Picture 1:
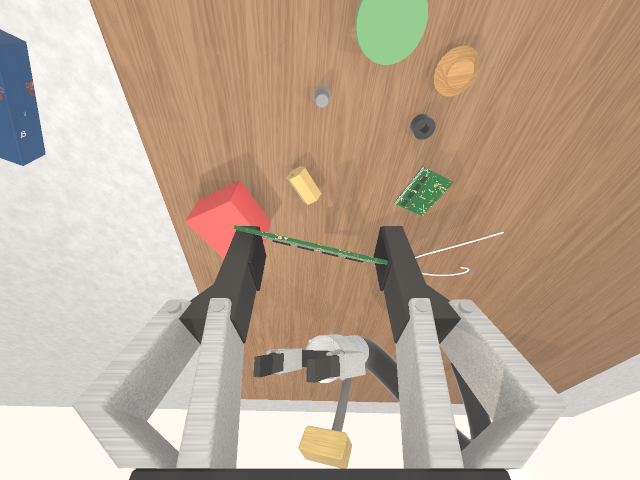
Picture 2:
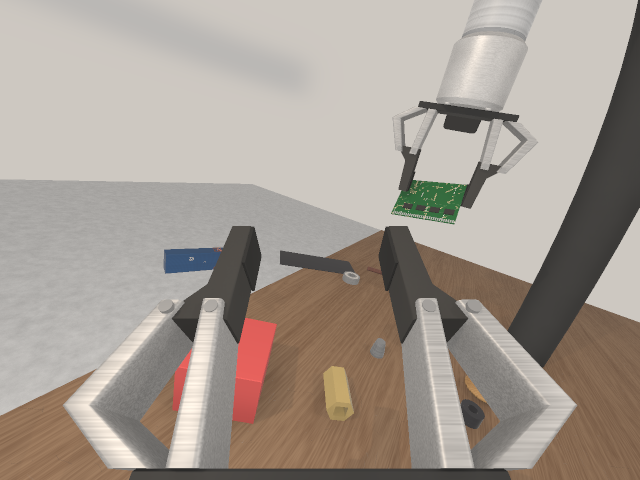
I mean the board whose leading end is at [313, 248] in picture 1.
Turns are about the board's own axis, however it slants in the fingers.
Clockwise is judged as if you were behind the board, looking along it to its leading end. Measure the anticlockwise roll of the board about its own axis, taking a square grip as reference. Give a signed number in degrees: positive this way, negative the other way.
-13

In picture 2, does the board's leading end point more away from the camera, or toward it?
toward

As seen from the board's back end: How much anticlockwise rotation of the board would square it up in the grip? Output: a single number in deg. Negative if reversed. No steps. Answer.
+13
